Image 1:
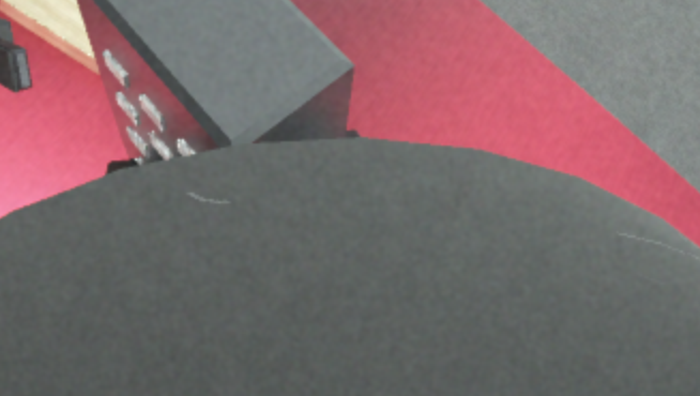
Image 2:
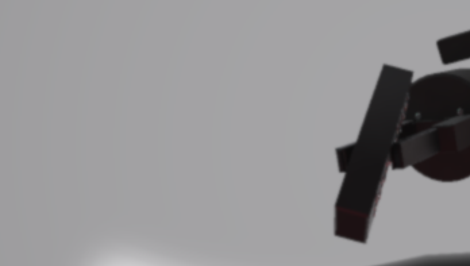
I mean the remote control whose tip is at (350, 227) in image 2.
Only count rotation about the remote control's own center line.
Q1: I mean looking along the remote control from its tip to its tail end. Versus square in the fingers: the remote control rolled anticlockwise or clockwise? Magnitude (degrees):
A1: clockwise, 31°
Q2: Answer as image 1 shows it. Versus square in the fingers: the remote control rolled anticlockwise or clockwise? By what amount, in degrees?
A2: anticlockwise, 31°
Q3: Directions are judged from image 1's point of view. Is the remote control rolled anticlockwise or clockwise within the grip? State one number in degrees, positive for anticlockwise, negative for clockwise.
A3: 31
